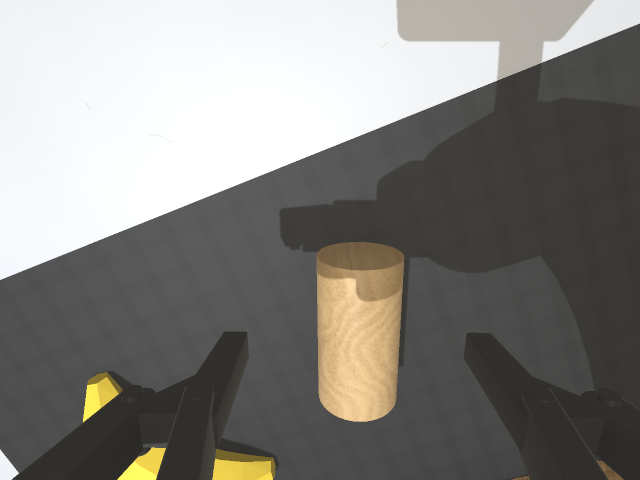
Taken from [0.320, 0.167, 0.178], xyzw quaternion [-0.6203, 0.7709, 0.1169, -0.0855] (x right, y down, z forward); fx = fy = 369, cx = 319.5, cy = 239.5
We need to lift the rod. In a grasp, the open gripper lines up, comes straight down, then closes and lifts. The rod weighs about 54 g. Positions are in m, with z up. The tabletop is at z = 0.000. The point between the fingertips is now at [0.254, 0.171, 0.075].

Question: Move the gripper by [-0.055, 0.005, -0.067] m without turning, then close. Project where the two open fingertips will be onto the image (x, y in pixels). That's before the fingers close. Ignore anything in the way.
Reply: [291, 364] and [420, 365]

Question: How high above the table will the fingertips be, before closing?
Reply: 0.008 m

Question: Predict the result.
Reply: It's held firmly, and lifts cleanly.

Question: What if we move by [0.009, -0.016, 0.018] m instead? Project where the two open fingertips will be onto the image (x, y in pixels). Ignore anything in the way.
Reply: [284, 342] and [549, 343]
